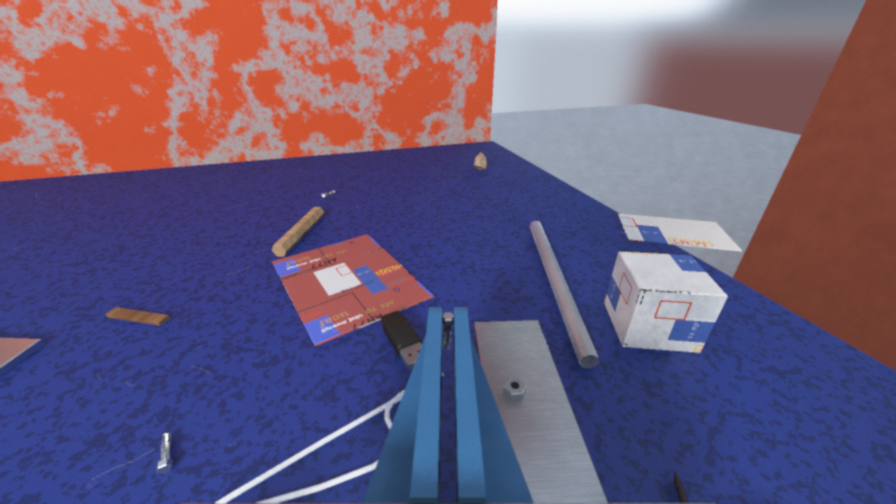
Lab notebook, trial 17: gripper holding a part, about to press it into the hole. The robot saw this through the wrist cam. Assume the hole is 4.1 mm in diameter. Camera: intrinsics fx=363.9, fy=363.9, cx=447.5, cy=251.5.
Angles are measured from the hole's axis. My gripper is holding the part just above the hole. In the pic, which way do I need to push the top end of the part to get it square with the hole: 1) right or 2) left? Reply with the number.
2

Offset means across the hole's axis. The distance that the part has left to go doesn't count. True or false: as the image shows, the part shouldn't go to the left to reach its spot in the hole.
True
